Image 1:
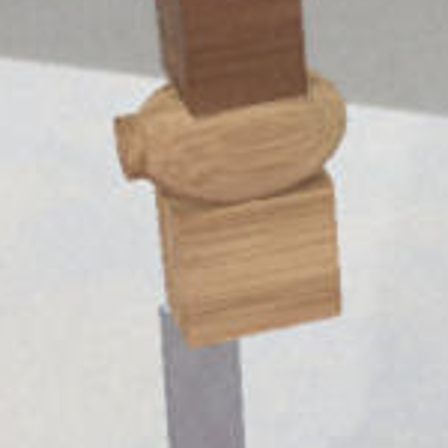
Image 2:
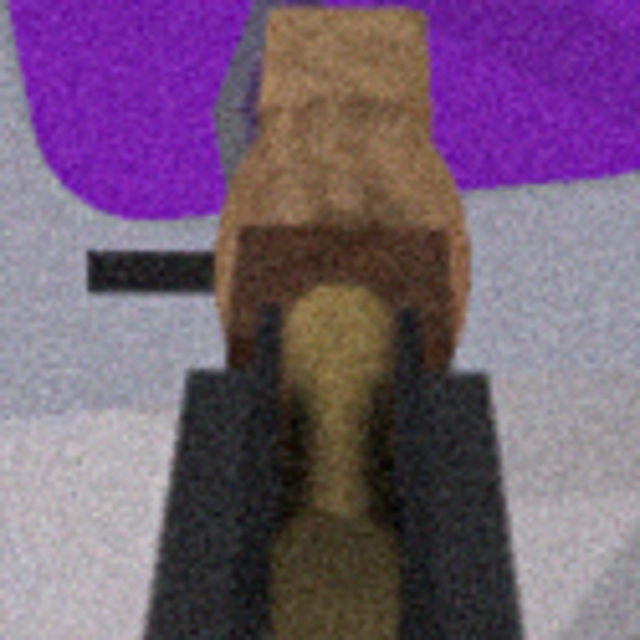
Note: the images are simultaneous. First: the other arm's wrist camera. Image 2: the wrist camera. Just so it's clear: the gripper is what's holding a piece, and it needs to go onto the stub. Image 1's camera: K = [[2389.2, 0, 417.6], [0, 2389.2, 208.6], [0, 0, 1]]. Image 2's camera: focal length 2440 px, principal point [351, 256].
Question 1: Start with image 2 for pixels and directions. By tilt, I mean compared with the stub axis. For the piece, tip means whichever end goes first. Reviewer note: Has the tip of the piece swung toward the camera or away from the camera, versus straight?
The tip has swung 2° toward the camera.
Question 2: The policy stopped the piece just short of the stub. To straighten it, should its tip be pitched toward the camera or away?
Its tip should be pitched away from the camera.
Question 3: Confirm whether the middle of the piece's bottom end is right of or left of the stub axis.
right
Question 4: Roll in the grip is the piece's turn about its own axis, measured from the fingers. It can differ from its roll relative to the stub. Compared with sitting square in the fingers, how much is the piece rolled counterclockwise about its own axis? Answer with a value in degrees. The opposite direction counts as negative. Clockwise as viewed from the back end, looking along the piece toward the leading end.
0
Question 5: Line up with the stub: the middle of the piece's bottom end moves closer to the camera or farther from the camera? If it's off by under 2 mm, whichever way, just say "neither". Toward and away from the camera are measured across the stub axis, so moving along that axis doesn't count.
farther
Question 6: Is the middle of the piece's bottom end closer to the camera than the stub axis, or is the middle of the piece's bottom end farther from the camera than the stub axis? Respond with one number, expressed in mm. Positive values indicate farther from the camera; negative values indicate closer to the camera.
-7
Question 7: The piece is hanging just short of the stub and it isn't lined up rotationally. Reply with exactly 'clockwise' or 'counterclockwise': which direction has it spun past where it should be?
clockwise
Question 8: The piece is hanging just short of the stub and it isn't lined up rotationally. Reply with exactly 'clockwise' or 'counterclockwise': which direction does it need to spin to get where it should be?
counterclockwise
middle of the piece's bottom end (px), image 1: [254, 308]
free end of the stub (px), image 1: [197, 300]
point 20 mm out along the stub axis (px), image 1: [188, 147]
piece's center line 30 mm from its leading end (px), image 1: [234, 80]
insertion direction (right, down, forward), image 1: [0.02, 0.90, 0.43]
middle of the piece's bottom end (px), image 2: [345, 123]
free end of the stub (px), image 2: [236, 166]
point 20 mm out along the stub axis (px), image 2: [199, 277]
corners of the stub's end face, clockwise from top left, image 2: [212, 110], [241, 107], [260, 220], [232, 223]
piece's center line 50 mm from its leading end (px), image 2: [337, 493]
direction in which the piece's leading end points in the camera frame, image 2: [0.01, -0.46, 0.89]
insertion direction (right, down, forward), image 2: [0.09, -0.41, 0.91]
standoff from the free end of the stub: 2 mm
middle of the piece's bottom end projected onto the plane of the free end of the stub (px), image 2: [348, 112]
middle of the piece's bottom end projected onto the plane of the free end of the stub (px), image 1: [254, 324]
